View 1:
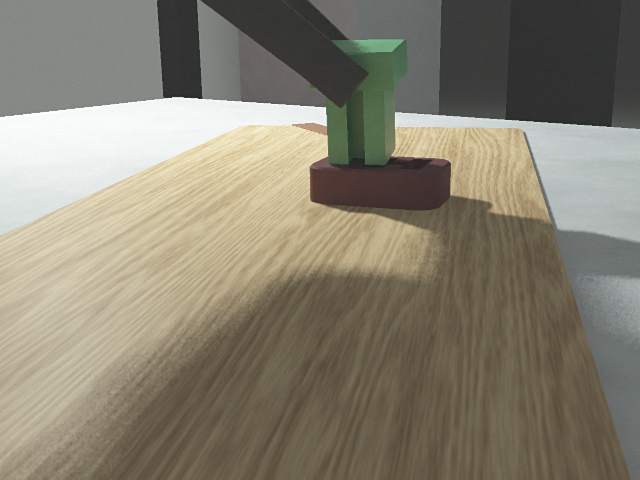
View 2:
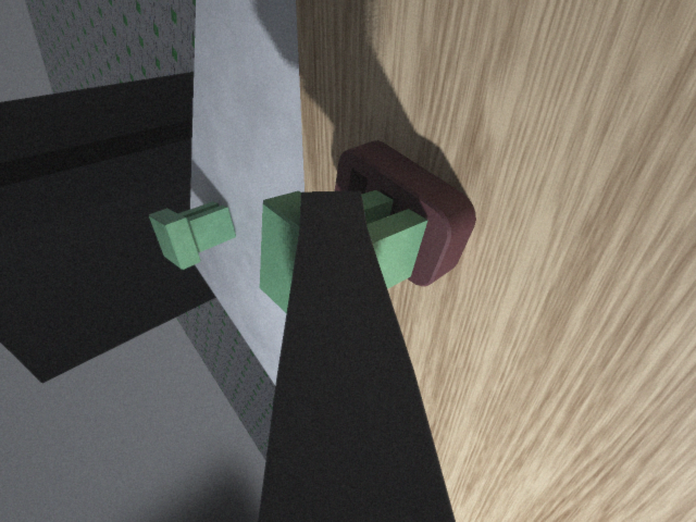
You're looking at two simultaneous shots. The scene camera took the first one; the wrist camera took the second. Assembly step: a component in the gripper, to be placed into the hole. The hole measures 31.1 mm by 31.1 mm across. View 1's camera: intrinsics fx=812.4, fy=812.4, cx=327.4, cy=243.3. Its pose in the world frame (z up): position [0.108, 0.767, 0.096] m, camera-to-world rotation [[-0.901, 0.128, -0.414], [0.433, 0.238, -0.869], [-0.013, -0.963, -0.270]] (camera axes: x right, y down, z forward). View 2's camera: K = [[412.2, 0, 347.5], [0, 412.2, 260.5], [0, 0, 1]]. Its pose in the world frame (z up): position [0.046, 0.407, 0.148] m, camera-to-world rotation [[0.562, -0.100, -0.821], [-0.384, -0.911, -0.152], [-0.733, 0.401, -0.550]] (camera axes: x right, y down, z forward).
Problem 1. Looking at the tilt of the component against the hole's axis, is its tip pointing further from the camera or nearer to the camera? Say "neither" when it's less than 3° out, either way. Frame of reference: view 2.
Further

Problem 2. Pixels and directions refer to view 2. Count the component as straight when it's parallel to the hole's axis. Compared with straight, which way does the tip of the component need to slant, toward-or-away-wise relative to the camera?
Toward the camera

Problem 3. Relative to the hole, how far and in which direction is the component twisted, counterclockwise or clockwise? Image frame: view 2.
It's twisted 6° counterclockwise.

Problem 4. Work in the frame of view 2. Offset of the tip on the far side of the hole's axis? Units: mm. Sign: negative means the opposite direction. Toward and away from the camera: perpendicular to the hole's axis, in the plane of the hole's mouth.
-12.4

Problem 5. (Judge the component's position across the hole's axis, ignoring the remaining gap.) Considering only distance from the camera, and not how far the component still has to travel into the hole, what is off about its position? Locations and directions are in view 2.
It is too close to the camera

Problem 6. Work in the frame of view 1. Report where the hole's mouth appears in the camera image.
x=398, y=163

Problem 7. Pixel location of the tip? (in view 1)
x=362, y=158

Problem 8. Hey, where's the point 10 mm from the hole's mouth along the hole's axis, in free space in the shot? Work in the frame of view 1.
x=398, y=144

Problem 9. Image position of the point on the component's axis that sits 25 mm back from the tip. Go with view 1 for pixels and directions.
x=361, y=112

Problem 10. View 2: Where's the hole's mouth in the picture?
x=368, y=210

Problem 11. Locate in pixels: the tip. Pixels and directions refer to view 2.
x=395, y=232

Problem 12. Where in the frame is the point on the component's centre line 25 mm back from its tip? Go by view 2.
x=357, y=248

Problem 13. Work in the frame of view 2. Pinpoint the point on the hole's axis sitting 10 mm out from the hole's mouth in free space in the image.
x=353, y=217

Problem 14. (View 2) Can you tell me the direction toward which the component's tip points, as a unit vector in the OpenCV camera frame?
[0.72, -0.31, 0.63]

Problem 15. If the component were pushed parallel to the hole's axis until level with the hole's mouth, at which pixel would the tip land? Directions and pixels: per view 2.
x=397, y=231

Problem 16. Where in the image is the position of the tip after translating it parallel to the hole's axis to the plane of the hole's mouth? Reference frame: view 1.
x=362, y=161
